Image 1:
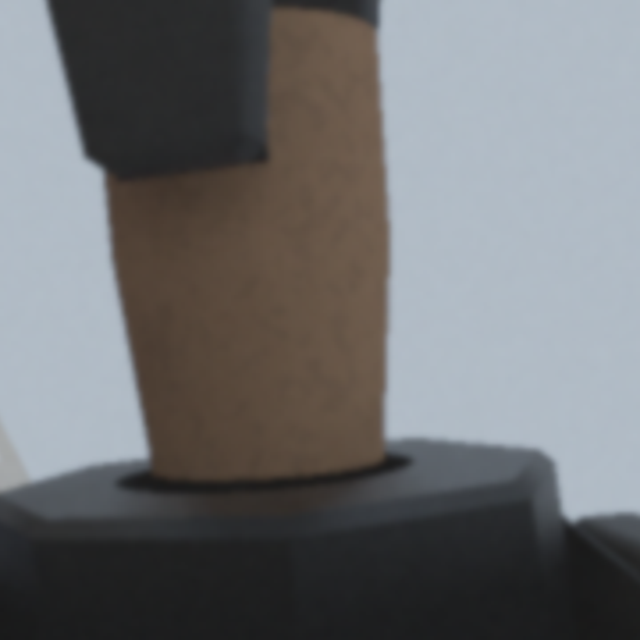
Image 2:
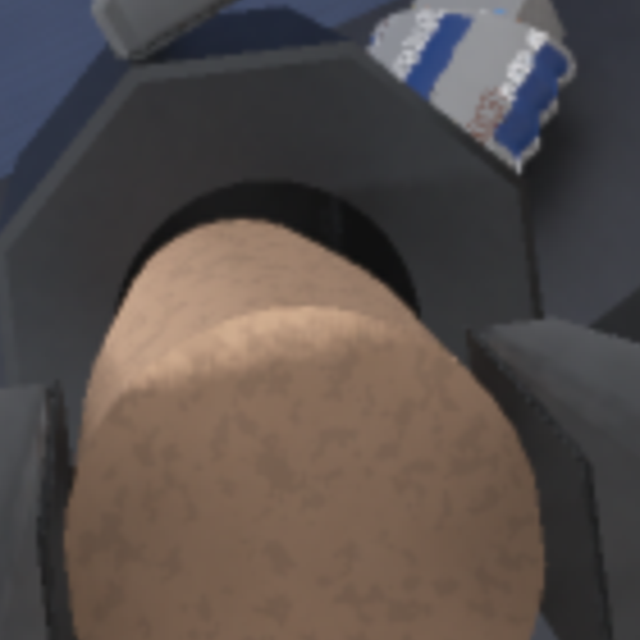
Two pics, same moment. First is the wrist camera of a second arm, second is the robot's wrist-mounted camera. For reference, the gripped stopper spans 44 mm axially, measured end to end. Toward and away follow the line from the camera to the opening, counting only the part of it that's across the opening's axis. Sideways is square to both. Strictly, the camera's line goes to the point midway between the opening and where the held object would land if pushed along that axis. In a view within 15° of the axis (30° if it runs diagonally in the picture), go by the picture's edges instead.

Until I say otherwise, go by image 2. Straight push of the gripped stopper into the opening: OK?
No. Move the gripped stopper 2.8 mm to the right. Then push it straight in.
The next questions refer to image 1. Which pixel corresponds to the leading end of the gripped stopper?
[267, 463]
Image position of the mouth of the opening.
[262, 469]
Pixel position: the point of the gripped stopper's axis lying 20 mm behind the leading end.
[251, 270]
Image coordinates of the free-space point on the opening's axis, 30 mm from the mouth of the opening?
[235, 177]
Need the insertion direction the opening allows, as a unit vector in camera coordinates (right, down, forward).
[0.08, 0.98, -0.18]
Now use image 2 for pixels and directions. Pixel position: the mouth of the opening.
[268, 336]
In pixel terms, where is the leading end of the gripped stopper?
[241, 344]
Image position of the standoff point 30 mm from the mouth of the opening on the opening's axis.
[317, 458]
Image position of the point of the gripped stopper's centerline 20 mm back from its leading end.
[264, 419]
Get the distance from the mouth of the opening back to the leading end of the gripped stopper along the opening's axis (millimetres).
0.3 mm
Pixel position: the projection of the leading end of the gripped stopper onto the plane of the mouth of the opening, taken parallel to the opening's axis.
[240, 343]
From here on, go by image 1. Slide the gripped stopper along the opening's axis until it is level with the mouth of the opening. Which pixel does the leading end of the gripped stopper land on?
[267, 466]
